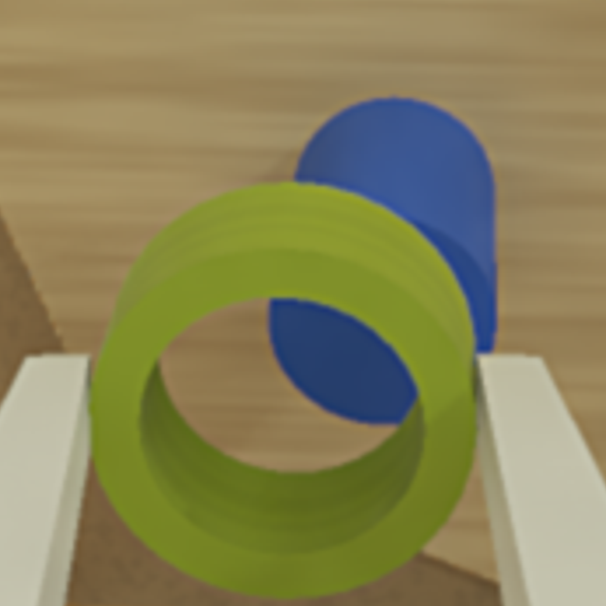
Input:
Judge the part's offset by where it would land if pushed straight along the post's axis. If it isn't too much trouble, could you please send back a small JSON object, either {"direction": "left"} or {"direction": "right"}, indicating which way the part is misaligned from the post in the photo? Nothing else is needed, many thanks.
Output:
{"direction": "left"}
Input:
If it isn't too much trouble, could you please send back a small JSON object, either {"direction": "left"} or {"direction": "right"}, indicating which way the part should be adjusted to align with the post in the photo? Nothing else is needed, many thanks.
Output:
{"direction": "right"}
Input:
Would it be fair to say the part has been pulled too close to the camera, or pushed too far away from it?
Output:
pushed
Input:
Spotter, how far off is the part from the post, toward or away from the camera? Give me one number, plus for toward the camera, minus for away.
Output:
-1 mm
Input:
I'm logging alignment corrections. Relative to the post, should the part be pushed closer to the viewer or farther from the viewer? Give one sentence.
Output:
It should be pushed closer to the viewer.
